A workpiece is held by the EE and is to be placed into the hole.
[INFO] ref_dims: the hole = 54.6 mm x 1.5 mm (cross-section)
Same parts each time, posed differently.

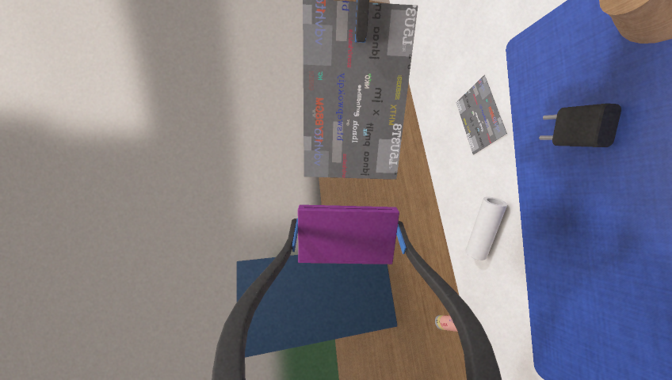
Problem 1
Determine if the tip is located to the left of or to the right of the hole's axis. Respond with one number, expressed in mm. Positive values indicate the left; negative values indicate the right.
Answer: 0.0
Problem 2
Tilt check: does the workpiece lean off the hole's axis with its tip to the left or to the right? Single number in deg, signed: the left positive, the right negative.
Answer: 0
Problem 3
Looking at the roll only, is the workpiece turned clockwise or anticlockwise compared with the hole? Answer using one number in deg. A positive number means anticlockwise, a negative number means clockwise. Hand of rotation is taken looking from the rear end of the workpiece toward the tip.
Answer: 0
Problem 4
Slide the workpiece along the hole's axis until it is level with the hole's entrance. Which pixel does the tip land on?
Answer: (348, 208)
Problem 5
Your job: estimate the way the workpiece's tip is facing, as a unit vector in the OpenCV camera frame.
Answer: [-0.04, 0.94, 0.34]

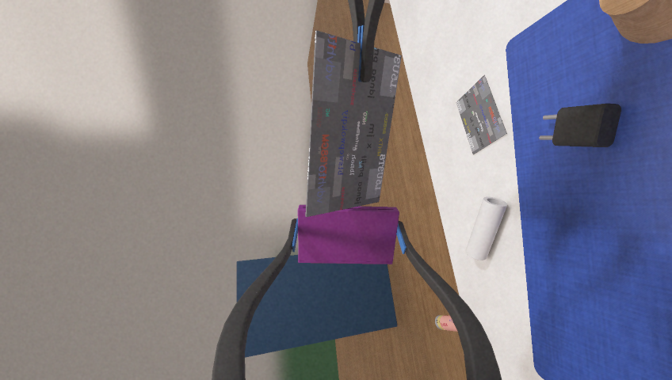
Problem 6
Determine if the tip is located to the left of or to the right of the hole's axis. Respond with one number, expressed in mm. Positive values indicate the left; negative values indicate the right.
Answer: 1.5
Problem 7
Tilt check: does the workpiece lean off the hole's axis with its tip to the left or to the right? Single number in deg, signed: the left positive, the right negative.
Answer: 3
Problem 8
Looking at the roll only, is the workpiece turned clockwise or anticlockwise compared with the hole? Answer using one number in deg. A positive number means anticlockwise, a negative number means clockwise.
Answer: 34
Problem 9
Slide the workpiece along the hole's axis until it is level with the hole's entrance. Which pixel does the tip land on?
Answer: (345, 211)
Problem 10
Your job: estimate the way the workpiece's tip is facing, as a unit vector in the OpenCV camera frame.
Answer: [-0.09, 0.94, 0.32]

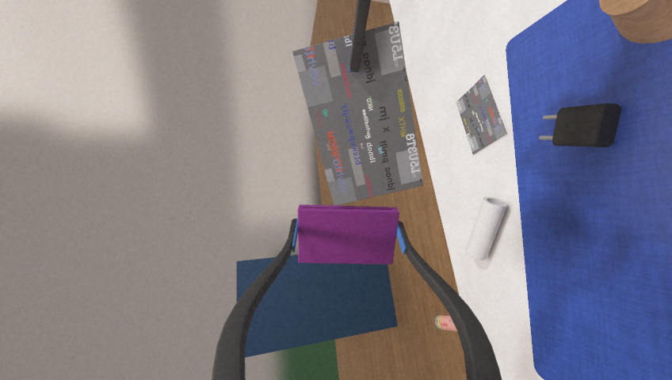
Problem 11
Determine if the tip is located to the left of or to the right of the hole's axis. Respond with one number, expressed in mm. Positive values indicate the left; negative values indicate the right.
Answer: -17.0
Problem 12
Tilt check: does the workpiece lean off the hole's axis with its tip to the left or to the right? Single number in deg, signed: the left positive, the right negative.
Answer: -16
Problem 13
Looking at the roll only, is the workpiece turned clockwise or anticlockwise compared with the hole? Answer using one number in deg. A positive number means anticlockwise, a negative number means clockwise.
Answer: -2
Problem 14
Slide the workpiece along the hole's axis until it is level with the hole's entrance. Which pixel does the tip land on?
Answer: (376, 209)
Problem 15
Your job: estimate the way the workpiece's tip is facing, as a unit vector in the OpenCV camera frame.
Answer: [0.24, 0.92, 0.30]

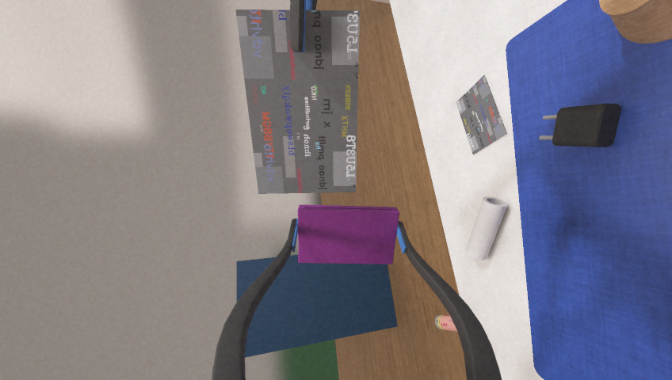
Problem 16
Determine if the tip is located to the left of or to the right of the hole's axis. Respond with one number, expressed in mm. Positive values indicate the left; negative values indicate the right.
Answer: 24.2
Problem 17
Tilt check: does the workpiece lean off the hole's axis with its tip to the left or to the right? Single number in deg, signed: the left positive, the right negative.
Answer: -3
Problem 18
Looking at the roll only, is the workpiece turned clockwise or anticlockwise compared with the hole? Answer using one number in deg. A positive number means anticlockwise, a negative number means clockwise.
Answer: 0
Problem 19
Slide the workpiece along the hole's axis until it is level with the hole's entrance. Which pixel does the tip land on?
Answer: (307, 212)
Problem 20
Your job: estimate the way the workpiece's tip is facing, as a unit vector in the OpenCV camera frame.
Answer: [0.00, 0.94, 0.35]

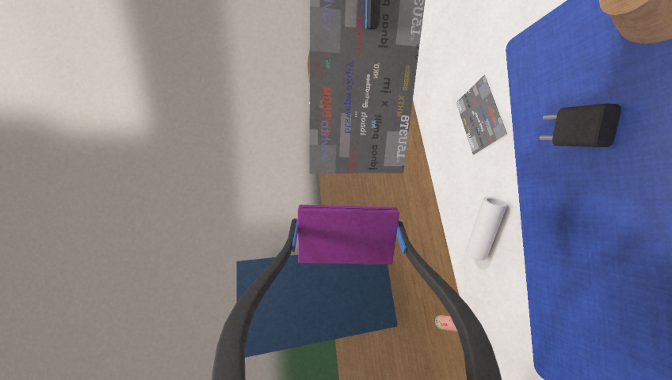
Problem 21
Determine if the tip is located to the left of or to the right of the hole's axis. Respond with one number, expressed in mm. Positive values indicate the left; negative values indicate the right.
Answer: -4.2
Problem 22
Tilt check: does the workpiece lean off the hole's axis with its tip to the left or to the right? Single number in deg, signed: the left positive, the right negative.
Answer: 0
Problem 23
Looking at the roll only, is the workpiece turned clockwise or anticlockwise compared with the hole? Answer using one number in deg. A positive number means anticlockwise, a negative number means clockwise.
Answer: 9
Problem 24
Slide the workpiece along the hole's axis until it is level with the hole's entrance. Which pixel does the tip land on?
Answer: (355, 212)
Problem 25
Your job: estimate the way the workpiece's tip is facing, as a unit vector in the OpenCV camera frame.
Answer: [-0.04, 0.95, 0.31]

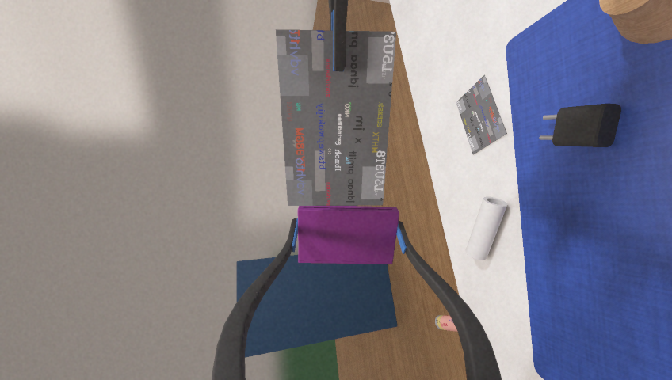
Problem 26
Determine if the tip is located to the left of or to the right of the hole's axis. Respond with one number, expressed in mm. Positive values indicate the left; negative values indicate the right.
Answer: 7.8
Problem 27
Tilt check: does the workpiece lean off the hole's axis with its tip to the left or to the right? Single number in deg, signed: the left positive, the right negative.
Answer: -2
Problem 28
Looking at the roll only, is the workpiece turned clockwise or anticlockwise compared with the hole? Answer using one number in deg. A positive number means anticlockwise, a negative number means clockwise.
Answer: 0
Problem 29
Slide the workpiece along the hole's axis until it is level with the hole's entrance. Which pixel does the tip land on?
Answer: (335, 213)
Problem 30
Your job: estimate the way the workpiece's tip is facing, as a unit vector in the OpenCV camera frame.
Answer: [-0.01, 0.93, 0.35]

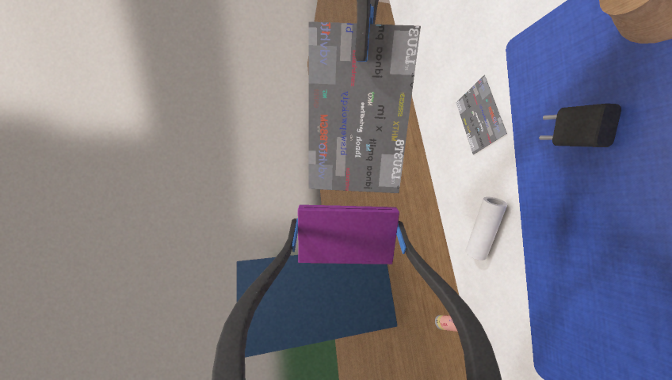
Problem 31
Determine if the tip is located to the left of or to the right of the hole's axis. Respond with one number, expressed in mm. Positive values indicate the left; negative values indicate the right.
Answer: -2.3
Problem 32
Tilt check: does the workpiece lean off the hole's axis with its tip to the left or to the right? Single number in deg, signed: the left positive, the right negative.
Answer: 0
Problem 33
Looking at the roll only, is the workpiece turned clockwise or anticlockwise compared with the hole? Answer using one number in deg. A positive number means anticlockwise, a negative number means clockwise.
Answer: -4
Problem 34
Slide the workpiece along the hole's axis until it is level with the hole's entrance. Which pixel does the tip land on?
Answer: (352, 207)
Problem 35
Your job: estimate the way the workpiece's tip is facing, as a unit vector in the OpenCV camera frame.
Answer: [-0.04, 0.94, 0.34]

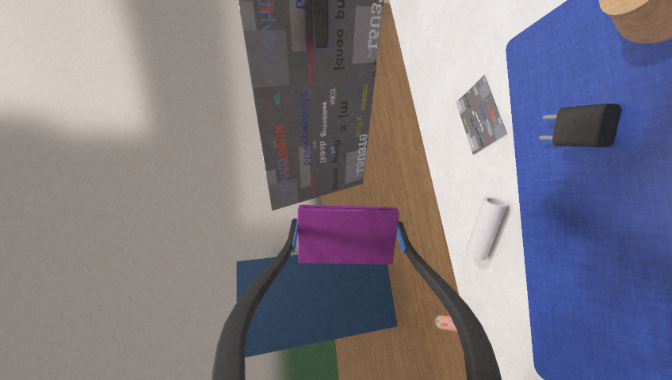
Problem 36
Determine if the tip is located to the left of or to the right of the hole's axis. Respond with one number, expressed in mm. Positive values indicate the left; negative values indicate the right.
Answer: 16.2
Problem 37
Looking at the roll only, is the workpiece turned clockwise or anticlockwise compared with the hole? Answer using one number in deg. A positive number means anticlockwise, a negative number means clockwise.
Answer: 28
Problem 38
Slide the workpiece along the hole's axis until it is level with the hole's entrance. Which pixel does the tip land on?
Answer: (320, 216)
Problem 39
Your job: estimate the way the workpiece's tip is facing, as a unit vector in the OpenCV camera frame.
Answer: [-0.04, 0.81, 0.59]
